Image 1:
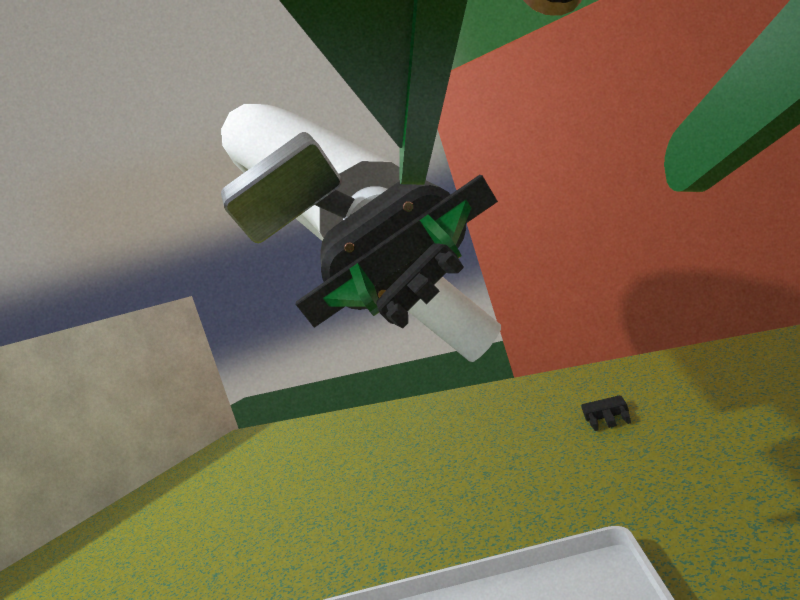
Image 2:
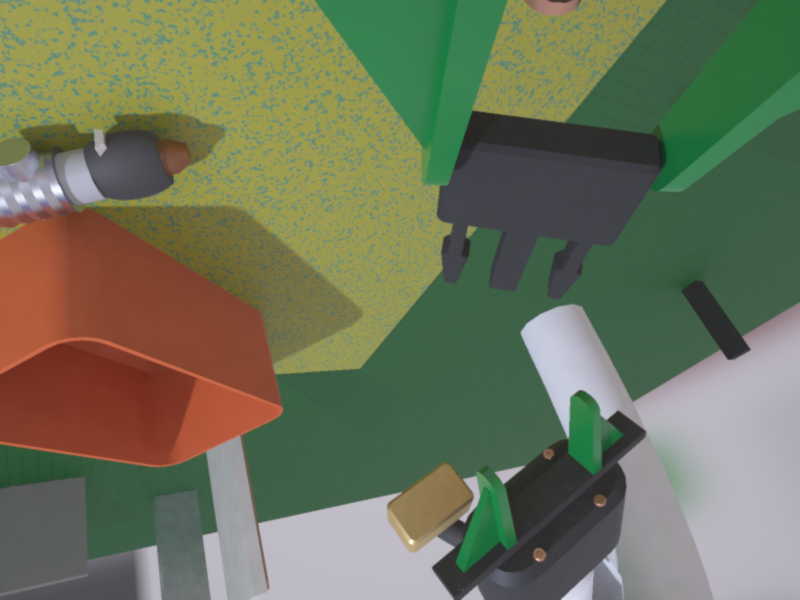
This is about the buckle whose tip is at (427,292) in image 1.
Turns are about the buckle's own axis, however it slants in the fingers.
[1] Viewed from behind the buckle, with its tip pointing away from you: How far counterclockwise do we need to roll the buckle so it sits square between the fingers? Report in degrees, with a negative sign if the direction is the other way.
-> 10

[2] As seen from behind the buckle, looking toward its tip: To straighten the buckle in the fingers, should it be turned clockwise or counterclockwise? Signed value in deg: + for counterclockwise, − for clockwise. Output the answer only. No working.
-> 10

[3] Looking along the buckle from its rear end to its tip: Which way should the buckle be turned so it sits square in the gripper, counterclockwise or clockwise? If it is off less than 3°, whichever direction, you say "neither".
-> counterclockwise

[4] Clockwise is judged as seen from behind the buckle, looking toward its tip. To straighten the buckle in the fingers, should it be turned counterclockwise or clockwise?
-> counterclockwise
